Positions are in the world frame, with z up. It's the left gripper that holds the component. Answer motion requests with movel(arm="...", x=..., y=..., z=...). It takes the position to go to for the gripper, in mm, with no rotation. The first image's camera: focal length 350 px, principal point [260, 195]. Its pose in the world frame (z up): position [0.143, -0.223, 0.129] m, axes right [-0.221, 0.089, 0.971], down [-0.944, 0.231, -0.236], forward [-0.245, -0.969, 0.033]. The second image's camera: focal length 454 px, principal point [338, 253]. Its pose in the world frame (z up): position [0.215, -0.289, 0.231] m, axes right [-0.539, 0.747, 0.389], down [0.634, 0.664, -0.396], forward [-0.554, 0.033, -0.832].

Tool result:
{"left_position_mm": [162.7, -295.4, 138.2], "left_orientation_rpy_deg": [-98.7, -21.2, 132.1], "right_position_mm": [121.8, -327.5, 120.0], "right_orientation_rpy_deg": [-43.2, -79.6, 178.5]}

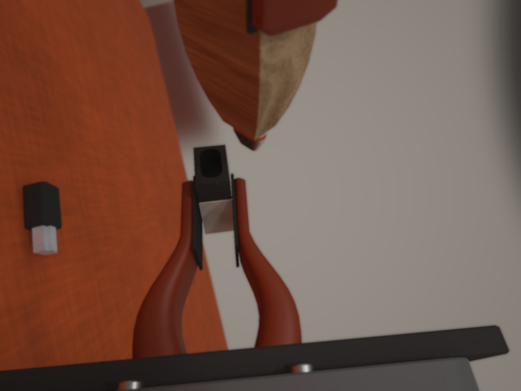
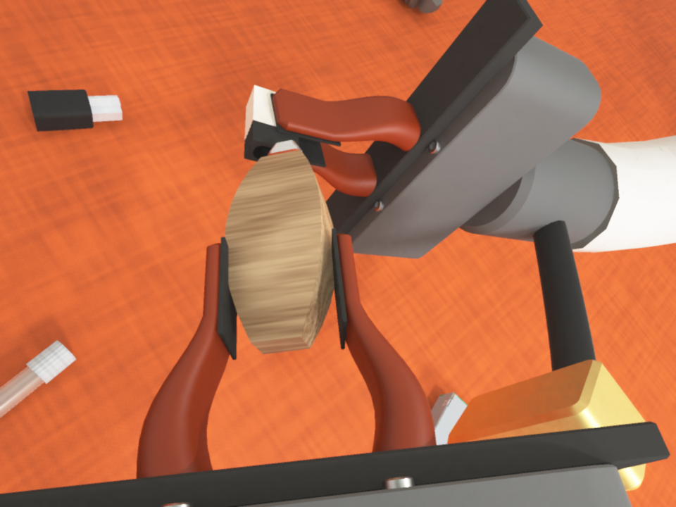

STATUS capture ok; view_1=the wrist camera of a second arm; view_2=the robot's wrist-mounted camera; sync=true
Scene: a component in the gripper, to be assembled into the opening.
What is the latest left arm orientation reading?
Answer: [-98.7, -21.2, 132.1]
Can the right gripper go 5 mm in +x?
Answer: movel(arm="right", x=126.8, y=-327.5, z=120.0)
